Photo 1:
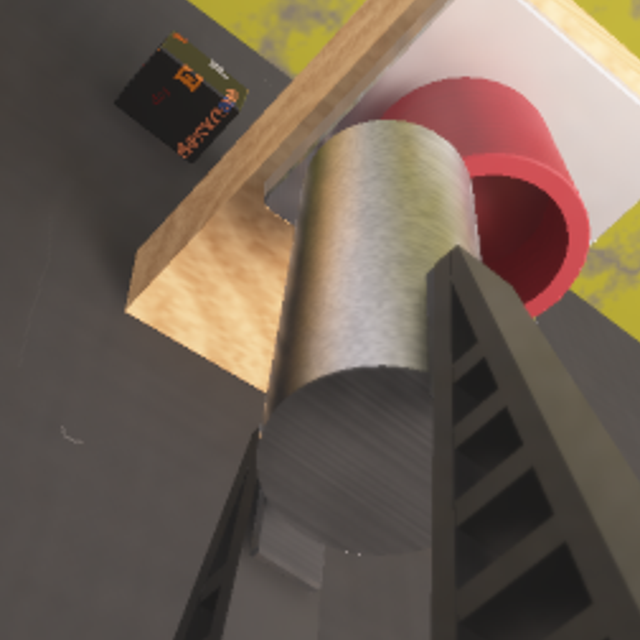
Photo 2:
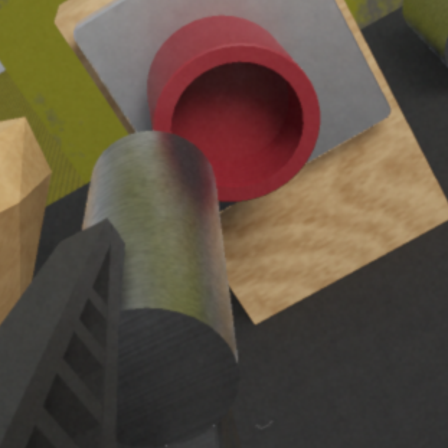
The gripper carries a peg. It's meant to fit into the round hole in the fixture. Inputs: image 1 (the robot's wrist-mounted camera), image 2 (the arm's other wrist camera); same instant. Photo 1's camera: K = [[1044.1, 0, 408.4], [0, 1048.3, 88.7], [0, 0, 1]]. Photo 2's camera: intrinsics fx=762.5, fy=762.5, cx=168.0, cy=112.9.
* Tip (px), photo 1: (387, 196)
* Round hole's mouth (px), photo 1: (484, 248)
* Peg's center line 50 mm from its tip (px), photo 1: (381, 413)
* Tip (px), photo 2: (153, 187)
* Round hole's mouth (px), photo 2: (237, 126)
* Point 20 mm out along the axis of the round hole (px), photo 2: (253, 161)
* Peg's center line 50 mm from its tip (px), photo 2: (149, 343)
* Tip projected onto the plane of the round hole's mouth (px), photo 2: (152, 178)
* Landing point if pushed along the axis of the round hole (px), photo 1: (384, 181)
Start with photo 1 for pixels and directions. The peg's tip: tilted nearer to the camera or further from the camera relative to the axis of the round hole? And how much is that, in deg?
Further, 4 deg
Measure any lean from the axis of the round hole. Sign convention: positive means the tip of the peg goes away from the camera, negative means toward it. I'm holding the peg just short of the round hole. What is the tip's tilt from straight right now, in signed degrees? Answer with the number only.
4
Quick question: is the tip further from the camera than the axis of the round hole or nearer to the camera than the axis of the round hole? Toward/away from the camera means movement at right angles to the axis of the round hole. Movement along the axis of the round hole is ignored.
Nearer
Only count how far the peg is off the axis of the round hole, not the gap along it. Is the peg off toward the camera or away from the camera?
toward the camera
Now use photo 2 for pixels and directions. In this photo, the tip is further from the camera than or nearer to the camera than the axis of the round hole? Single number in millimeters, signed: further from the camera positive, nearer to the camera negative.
7
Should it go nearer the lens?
Yes
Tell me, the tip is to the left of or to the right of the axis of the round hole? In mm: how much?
Left, 22 mm
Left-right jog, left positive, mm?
-22 mm
